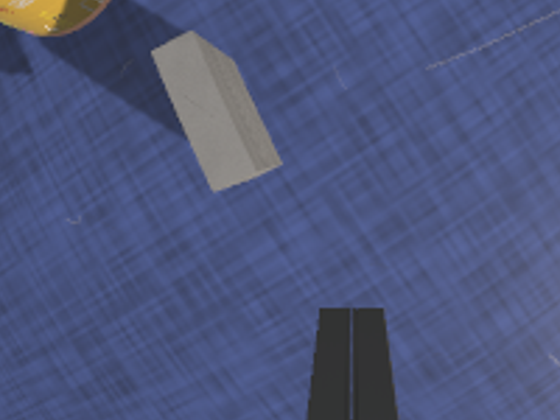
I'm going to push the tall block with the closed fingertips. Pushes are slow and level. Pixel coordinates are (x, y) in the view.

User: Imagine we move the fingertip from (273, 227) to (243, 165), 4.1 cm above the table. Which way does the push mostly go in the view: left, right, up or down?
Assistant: up

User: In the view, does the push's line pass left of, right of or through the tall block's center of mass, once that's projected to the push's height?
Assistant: Through it

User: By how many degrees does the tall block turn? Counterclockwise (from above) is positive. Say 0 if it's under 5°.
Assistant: 0
